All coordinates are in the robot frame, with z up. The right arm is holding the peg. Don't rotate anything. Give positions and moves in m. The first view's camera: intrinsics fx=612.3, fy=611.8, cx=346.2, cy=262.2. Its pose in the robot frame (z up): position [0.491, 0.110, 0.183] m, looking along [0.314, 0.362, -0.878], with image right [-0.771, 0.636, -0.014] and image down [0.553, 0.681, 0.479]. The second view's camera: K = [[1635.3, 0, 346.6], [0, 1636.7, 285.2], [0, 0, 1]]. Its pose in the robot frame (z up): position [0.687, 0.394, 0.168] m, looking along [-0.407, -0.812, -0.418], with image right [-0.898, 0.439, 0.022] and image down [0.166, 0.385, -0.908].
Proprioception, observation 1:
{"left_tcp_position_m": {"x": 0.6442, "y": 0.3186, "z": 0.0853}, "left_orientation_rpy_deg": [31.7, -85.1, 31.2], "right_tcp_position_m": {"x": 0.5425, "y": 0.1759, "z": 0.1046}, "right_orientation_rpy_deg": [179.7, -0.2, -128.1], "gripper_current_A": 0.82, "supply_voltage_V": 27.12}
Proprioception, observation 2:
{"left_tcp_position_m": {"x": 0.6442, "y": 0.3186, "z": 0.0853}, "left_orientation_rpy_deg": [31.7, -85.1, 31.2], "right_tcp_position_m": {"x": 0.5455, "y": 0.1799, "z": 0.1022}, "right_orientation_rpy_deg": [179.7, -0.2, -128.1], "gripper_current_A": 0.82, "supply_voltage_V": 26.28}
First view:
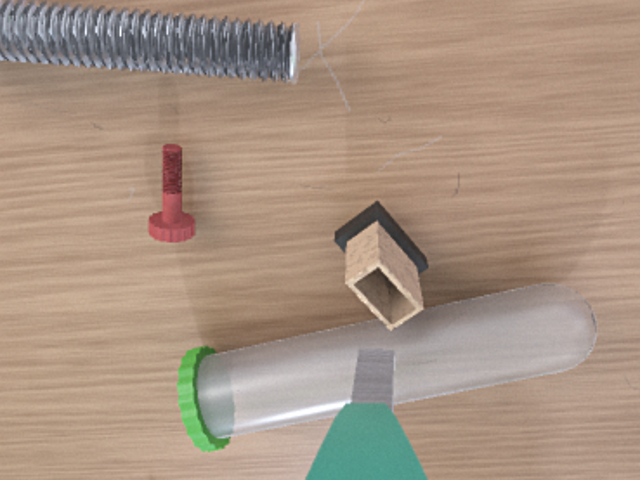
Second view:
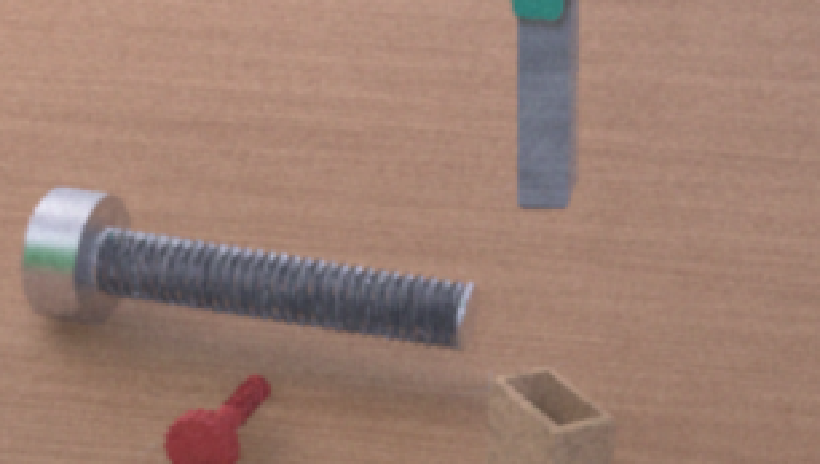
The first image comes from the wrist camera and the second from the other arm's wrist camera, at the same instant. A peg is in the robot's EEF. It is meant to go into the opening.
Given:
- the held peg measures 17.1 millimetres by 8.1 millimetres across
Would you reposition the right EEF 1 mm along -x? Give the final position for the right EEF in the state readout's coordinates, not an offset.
{"x": 0.5445, "y": 0.1799, "z": 0.1022}
